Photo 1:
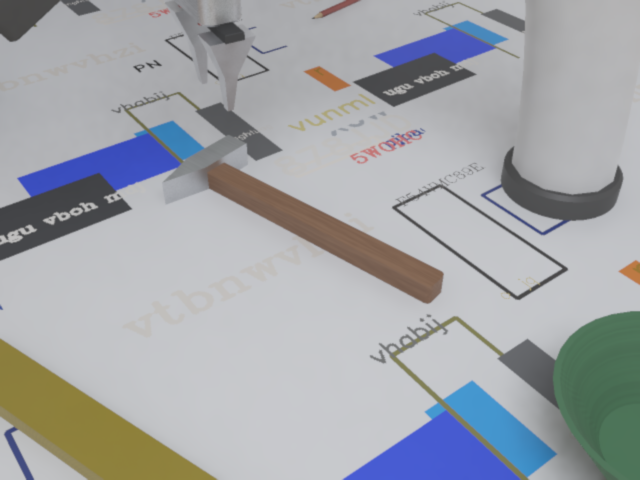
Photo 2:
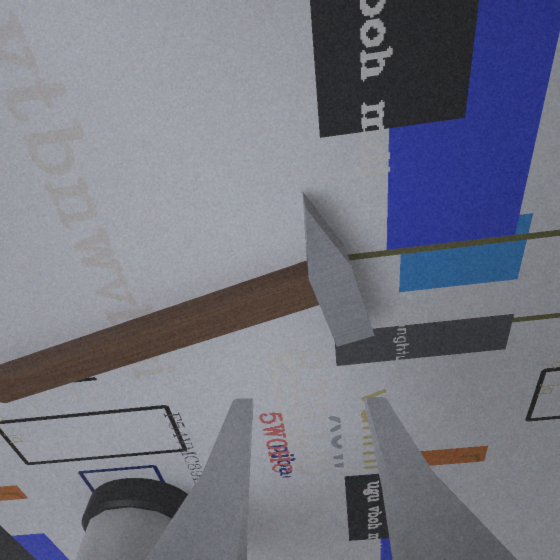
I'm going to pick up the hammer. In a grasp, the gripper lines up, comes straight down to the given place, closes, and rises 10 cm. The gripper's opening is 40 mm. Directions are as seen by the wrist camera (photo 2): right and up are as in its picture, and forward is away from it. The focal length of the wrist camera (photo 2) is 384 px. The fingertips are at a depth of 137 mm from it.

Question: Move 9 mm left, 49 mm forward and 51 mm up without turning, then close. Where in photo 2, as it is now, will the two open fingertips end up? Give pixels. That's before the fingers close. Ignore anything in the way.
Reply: [242, 263] and [324, 262]

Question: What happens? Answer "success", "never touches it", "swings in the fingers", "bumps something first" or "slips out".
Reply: bumps something first
